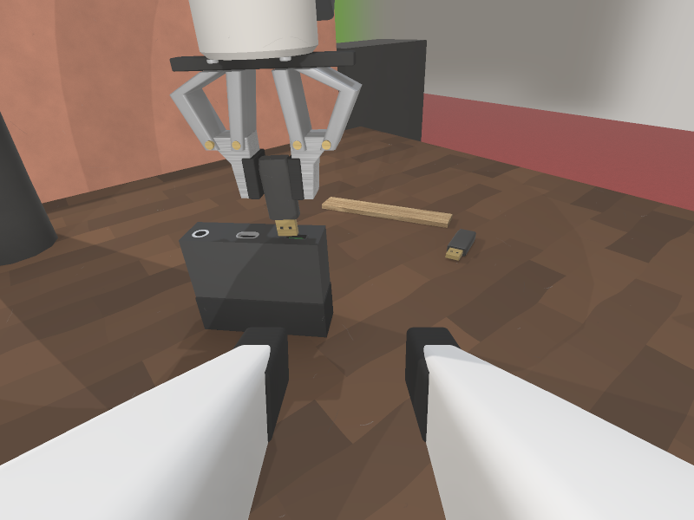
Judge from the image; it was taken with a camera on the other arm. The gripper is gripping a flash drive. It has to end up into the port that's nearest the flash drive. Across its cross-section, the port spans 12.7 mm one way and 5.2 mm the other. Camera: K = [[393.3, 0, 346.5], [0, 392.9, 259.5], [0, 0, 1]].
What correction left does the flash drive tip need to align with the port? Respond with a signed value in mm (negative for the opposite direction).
-4.5
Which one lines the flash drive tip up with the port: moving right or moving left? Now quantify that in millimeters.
4.5 mm right
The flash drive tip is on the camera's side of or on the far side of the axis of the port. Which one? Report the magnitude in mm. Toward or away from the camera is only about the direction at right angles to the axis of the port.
1.2 mm to the camera's side
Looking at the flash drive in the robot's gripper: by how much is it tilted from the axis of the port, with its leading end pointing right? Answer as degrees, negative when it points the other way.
+3
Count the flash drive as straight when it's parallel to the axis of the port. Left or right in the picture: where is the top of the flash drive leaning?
Left
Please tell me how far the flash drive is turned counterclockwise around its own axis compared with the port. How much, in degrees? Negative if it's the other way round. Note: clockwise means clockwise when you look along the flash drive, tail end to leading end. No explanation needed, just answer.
0
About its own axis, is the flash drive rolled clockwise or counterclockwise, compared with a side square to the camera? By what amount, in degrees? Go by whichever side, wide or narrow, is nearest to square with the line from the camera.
20° clockwise
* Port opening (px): (296, 236)
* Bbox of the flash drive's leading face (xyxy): [278, 232, 298, 236]
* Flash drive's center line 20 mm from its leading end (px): (282, 204)
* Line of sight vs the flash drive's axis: 62°
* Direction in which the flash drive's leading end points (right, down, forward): [0.09, 0.84, 0.54]
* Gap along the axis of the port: 2.8 mm
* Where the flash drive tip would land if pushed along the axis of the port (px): (289, 238)
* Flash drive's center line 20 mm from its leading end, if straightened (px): (284, 204)
